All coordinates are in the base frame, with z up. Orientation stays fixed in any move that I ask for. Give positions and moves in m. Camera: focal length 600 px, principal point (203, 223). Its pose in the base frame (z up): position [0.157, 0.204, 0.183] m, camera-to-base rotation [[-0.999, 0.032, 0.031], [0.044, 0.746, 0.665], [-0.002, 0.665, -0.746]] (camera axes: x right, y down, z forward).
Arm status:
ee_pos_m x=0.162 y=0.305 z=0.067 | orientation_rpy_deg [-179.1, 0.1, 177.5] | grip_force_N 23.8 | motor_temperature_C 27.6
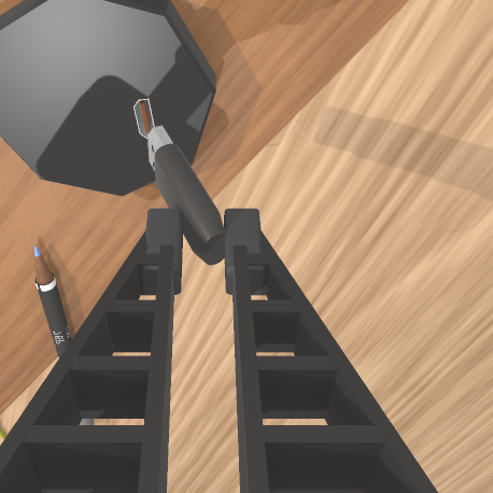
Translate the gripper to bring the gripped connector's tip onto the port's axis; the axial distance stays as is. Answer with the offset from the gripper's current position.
x=0.006 y=0.007 z=0.000

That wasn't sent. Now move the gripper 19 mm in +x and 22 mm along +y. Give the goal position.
x=0.181 y=0.327 z=0.067
